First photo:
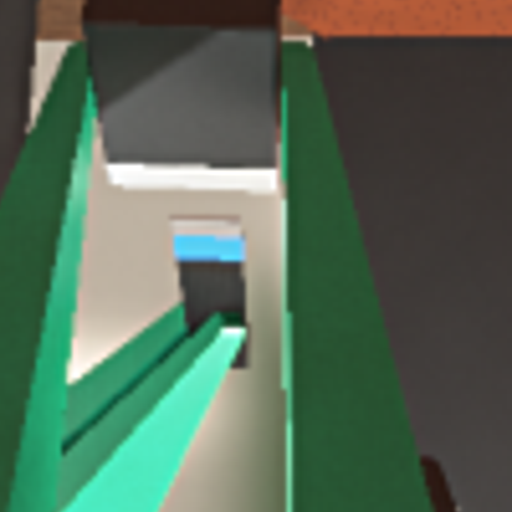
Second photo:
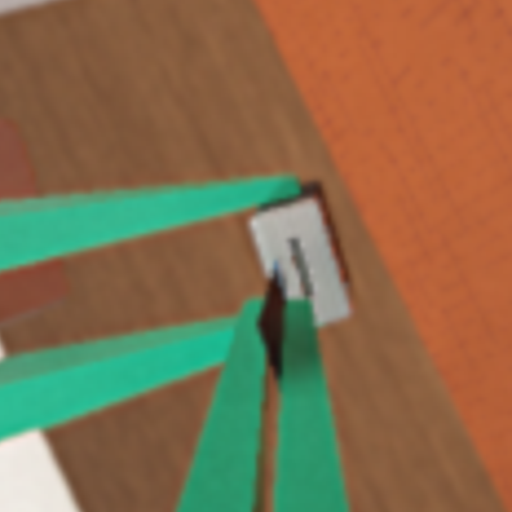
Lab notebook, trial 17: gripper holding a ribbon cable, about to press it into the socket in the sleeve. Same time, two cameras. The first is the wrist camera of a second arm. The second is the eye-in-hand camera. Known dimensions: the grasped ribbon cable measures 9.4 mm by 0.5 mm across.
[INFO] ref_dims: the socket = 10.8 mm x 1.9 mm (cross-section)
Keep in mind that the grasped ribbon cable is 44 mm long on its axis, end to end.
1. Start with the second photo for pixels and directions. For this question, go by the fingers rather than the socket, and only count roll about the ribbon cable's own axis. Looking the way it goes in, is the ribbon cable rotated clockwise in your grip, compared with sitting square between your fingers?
No

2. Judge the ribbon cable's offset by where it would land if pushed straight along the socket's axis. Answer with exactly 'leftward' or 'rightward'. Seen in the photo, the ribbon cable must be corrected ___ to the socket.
rightward

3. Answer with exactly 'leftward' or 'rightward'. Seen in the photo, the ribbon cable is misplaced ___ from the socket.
leftward
